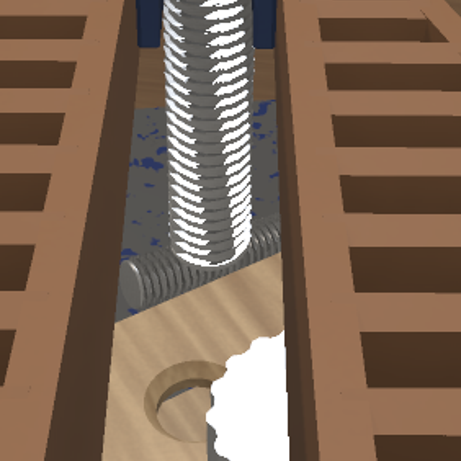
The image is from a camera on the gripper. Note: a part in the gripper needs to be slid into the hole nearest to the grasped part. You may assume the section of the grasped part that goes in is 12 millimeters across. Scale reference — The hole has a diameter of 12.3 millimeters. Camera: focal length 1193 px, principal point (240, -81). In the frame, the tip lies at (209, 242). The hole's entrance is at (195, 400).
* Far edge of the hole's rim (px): (195, 369)
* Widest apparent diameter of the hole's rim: 79 px
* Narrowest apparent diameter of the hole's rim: 62 px
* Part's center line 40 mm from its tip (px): (209, 16)
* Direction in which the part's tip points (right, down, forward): [-0.01, 0.86, 0.51]
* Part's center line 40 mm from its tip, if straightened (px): (206, 1)
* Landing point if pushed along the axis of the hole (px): (211, 398)
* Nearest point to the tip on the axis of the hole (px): (192, 244)
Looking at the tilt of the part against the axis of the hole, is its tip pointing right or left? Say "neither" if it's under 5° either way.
neither
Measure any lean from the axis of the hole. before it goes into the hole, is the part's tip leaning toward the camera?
no
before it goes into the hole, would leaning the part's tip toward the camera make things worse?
no
